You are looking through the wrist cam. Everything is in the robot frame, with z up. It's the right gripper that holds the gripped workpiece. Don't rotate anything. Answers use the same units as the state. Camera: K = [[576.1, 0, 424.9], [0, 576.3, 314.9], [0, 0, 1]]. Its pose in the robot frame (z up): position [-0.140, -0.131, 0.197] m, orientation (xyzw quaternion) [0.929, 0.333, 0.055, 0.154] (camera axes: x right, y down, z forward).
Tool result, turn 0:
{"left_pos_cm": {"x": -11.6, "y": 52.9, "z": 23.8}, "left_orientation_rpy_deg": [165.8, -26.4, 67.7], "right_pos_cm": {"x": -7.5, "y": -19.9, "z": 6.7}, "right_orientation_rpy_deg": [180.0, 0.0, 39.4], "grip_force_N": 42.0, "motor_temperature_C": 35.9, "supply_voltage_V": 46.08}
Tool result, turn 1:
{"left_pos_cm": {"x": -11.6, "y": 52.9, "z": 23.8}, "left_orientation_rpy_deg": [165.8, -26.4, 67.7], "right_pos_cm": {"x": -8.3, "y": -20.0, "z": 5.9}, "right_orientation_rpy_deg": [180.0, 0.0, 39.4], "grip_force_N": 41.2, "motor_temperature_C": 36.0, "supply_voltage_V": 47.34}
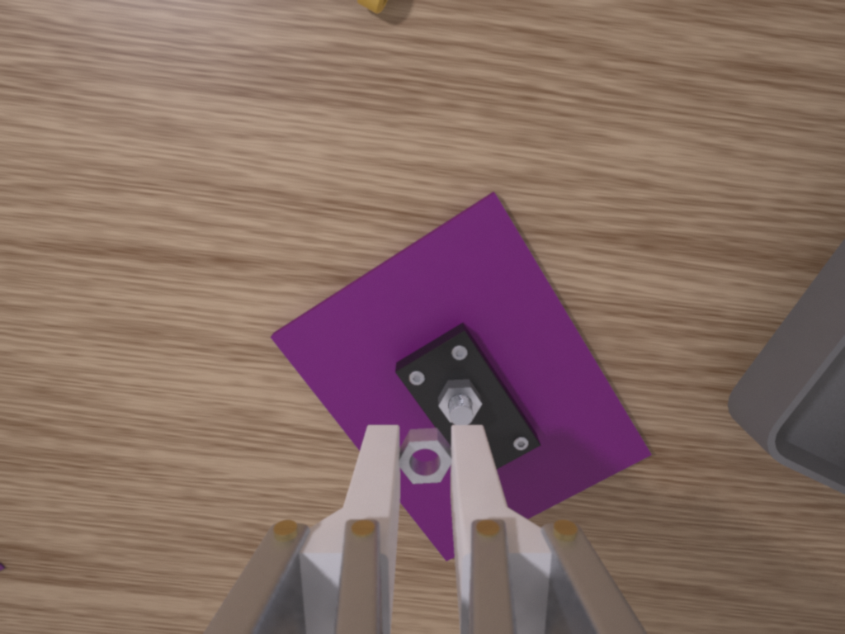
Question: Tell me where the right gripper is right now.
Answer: {"x": -8.3, "y": -20.0, "z": 5.9}
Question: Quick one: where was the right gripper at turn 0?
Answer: {"x": -7.5, "y": -19.9, "z": 6.7}
